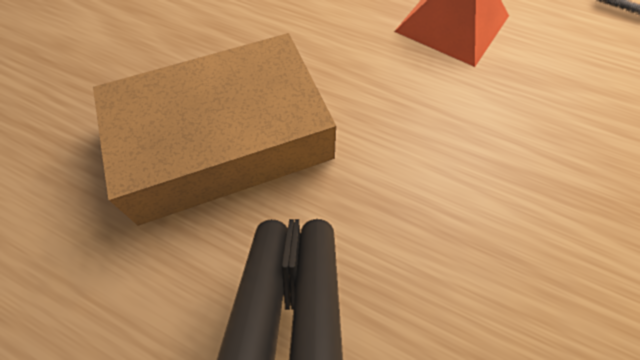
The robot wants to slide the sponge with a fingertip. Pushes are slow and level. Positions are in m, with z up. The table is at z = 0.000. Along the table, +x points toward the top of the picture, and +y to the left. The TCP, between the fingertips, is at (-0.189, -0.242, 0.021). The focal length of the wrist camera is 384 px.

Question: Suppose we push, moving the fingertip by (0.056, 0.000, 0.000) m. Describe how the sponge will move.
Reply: It slides, and turns counterclockwise by about 20° (seen from above).
